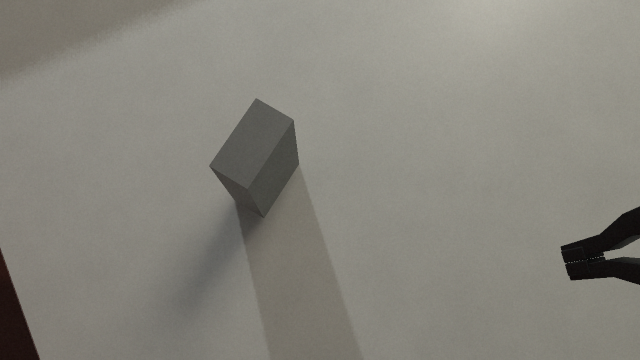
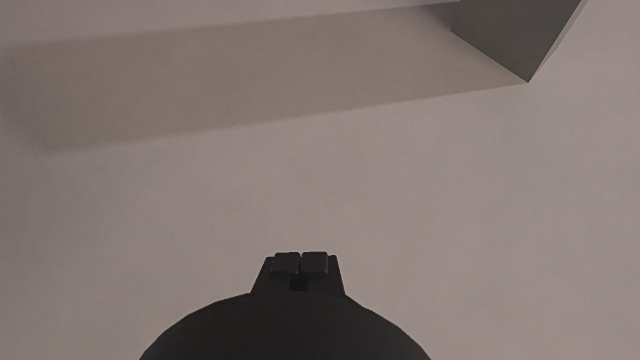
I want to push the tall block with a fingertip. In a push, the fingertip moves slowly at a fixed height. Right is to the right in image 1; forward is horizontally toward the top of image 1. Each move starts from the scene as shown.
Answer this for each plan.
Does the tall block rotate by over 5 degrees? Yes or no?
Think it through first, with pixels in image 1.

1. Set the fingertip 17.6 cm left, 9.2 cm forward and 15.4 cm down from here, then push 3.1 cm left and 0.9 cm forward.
Center of mass: (260, 164)
Path: (306, 182) to (275, 173)
Looking along the push, its line passes 0.9 cm right of the center of mass.
Pushing on the right turns it counterclockwise.
Answer: Yes

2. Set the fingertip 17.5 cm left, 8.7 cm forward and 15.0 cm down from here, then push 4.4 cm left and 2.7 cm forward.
Center of mass: (260, 164)
Path: (307, 186) to (262, 160)
Looking along the push, its line passes 1.4 cm right of the center of mass.
Pushing on the right turns it counterclockwise.
Answer: Yes
